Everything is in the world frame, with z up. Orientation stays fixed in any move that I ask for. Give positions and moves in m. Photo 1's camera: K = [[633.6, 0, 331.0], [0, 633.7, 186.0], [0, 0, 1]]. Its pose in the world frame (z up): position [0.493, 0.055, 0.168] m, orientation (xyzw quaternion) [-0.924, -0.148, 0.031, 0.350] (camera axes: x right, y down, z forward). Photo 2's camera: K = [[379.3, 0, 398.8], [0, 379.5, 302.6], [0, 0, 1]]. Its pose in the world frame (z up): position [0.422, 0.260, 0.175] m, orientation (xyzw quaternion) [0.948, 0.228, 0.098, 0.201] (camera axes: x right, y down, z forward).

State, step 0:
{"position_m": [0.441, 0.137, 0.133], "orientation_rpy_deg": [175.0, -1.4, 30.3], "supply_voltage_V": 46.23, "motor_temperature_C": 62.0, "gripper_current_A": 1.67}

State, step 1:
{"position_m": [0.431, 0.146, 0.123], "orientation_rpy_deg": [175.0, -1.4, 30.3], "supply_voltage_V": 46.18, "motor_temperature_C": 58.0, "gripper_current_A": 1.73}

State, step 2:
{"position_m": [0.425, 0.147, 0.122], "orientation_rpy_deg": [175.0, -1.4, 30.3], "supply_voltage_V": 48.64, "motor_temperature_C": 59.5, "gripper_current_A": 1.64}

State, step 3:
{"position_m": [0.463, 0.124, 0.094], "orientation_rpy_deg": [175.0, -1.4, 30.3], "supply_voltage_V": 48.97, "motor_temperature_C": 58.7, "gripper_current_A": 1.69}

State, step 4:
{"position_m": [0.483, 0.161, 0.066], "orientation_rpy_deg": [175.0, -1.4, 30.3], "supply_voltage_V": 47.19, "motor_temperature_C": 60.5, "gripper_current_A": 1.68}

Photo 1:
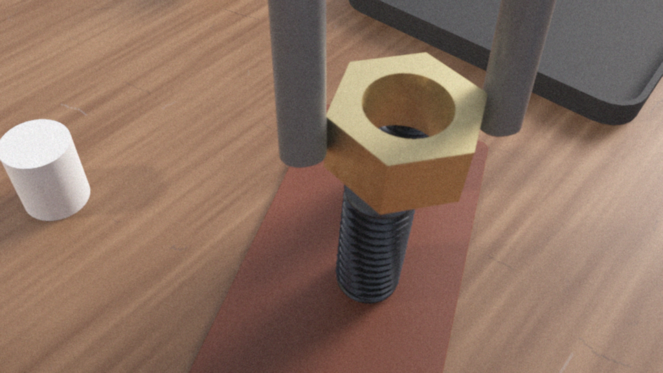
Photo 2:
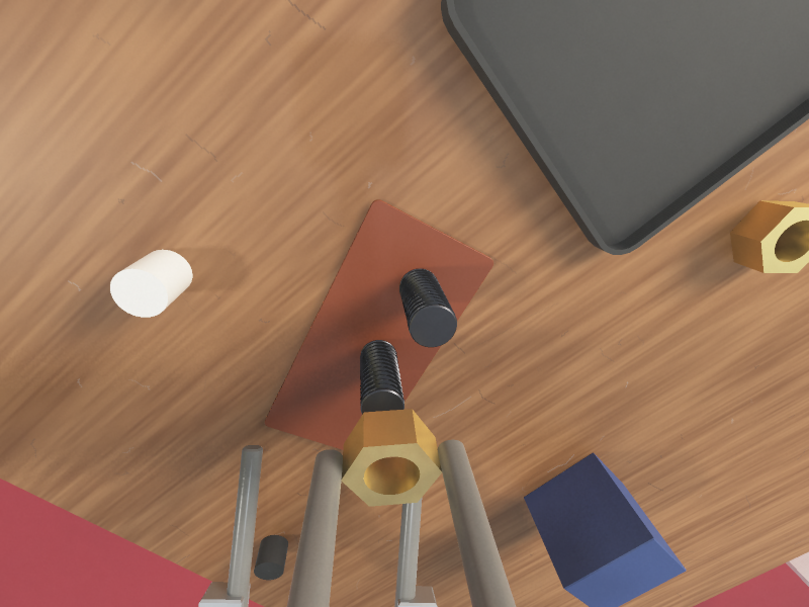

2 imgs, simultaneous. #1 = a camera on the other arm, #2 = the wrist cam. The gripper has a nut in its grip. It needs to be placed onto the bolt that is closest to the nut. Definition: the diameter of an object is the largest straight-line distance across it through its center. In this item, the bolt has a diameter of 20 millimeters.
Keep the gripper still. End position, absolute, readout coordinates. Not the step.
[0.483, 0.161, 0.066]
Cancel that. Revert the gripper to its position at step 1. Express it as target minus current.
[-0.052, -0.015, 0.057]
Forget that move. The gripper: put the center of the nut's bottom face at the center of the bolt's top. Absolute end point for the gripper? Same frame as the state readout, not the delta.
[0.480, 0.163, 0.051]
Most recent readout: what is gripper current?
1.68 A
